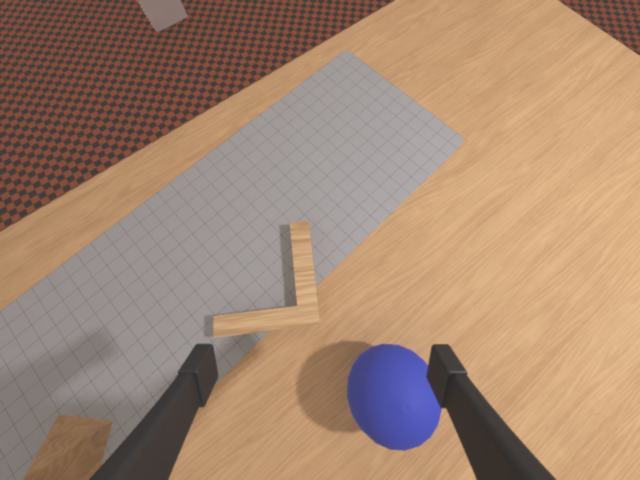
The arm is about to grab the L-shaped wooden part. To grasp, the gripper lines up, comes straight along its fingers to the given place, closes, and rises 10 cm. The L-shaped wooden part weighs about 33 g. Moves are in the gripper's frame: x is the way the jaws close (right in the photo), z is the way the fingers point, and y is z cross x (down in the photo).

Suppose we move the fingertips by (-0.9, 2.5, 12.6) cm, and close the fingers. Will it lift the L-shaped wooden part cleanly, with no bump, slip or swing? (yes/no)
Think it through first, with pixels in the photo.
Open fingertips: (261, 281) and (364, 281)
Their height above the table: 1.2 cm
Way in: clear.
The fingers overlap it by 1.0 cm from their tips.
Width at the pads: 2.0 cm
Once gripped, the pads press on it head-on.
Weight: about 33 g
Center of mass: (284, 292)
The pads can hold that.
Answer: yes

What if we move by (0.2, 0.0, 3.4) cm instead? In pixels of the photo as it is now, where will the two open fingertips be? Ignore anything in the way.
(241, 317) and (409, 317)

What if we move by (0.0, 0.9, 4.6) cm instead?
(245, 317) and (398, 318)

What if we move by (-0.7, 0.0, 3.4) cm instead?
(226, 317) and (394, 317)

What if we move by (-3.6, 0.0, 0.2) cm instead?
(144, 356) and (352, 357)

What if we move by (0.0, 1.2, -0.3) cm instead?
(217, 384) and (427, 385)

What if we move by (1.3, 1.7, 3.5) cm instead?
(261, 338) and (423, 339)

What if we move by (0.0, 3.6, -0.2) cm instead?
(224, 418) and (420, 419)

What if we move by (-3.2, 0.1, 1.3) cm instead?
(165, 342) and (357, 343)
